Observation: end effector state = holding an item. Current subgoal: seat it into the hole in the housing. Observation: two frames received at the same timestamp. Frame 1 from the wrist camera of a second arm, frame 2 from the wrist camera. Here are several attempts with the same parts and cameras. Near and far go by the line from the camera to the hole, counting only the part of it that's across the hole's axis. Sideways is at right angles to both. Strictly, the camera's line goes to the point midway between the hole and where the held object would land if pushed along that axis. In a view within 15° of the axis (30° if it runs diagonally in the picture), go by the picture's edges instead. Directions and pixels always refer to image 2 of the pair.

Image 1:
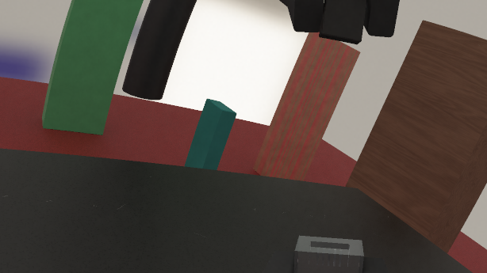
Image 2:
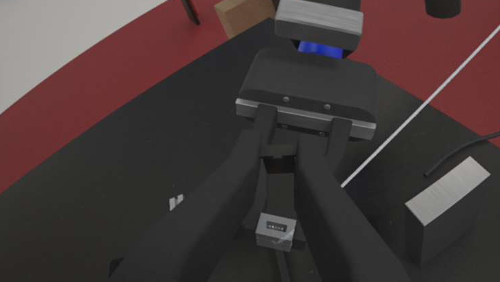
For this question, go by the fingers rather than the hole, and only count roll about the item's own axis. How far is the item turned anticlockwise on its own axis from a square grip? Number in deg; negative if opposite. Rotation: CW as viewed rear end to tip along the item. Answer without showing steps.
5

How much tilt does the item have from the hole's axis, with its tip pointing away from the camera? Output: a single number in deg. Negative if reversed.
8

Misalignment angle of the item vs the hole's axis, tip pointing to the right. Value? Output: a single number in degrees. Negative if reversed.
5

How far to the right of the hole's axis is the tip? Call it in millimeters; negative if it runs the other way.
2

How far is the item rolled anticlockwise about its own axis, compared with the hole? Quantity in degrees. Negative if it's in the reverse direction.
13

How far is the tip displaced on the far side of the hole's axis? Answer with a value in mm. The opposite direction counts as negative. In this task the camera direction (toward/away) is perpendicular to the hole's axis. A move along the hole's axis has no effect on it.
1
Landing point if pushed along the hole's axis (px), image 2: (278, 225)

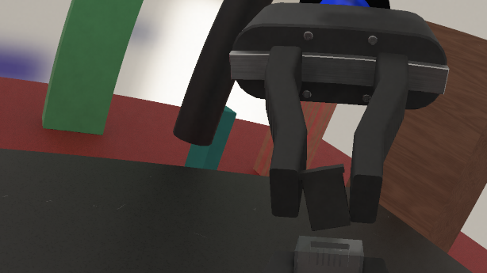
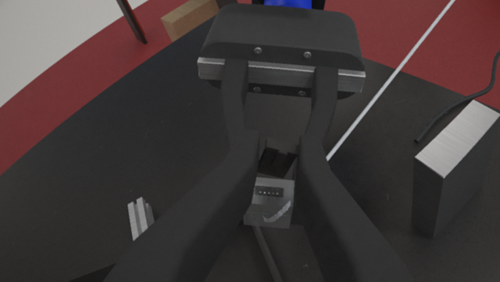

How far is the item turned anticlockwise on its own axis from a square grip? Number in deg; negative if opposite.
0

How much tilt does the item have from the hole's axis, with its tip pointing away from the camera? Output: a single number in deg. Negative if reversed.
-1

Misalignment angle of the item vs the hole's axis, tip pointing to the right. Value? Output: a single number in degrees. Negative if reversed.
-14

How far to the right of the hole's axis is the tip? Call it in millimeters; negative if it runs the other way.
0

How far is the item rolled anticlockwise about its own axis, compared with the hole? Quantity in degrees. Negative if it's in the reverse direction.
0

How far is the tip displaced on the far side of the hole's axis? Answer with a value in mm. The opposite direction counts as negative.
5
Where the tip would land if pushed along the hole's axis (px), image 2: (269, 182)

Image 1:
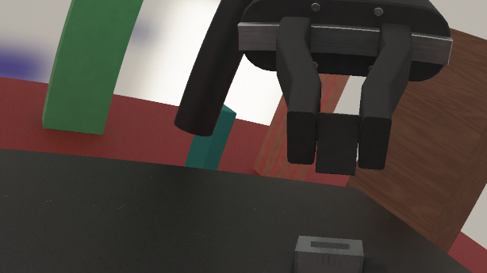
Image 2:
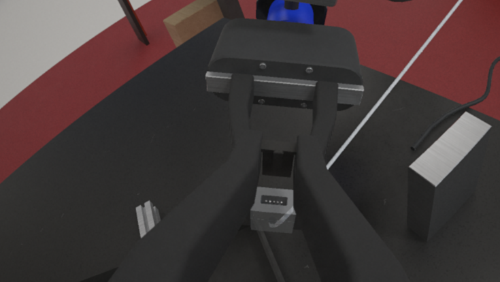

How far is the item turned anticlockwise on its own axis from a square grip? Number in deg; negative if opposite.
0

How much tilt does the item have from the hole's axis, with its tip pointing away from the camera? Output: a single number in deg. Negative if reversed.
0

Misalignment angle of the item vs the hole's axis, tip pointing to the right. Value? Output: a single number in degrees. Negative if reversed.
0

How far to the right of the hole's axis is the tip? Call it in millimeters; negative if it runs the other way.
0

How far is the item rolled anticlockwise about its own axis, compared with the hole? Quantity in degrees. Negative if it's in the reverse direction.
0

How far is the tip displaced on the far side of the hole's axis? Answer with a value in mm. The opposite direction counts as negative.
0
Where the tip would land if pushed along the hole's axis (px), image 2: (274, 200)

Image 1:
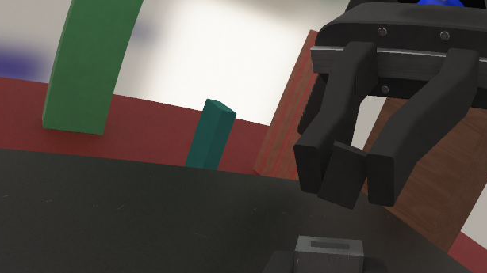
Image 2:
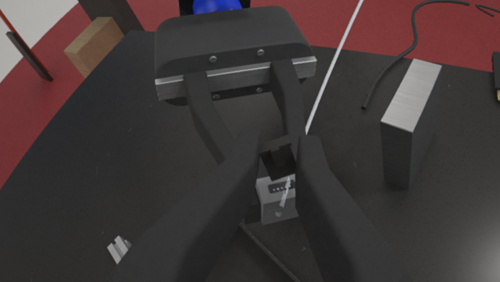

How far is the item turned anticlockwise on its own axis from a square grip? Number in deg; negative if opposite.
17

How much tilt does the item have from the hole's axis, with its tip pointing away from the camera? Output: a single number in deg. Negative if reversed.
-4

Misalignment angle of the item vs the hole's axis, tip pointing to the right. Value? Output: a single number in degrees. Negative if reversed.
18

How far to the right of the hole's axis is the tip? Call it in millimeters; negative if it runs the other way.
0

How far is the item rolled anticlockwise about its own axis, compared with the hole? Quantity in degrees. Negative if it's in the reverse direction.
-3

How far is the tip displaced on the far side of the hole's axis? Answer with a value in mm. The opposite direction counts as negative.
-3
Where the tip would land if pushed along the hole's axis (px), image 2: (282, 191)

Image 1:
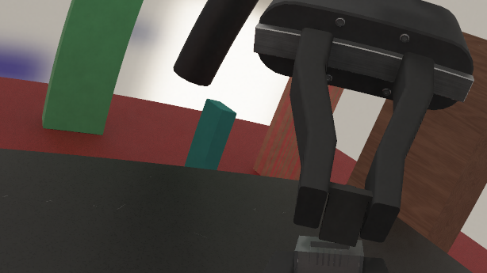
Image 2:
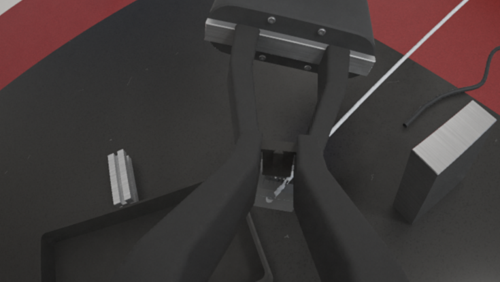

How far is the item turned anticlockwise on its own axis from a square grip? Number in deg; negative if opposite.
0

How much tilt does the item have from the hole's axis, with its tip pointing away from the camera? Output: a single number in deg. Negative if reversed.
-5

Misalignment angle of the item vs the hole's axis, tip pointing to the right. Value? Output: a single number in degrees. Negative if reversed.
11

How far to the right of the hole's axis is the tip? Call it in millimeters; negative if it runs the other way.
-2

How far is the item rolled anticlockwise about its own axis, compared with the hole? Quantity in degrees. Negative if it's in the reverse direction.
1

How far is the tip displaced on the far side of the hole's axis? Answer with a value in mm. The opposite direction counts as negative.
0
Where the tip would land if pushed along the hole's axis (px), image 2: (275, 174)

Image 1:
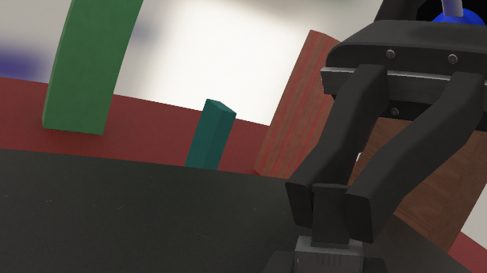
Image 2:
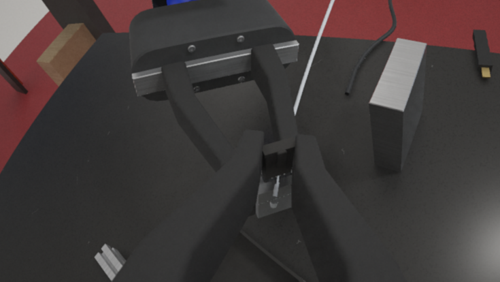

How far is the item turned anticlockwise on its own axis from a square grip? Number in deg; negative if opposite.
26

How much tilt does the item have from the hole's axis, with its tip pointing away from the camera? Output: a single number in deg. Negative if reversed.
0

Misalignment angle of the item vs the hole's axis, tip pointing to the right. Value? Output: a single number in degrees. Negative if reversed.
0

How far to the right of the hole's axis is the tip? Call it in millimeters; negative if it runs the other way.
0

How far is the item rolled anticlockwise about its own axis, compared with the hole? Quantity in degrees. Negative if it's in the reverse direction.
0

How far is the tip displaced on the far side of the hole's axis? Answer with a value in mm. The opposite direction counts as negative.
0
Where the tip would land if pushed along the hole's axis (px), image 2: (276, 174)
